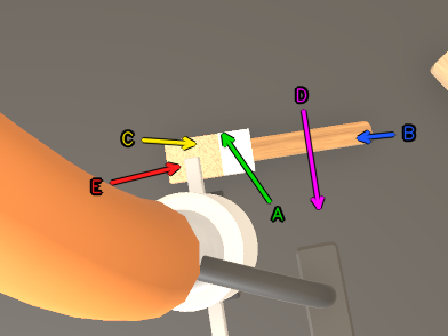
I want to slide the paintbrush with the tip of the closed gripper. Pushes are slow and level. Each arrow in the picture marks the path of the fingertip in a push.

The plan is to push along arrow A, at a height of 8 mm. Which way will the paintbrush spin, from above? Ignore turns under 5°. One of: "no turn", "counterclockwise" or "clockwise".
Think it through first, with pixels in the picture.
The push goes from (269, 201) to (223, 135).
In the picture, it goes mostly up.
The center of mass is at (255, 149).
The push's line passes left of the center of mass.
Pushing up, left of the center of mass, turns it clockwise.
Answer: clockwise
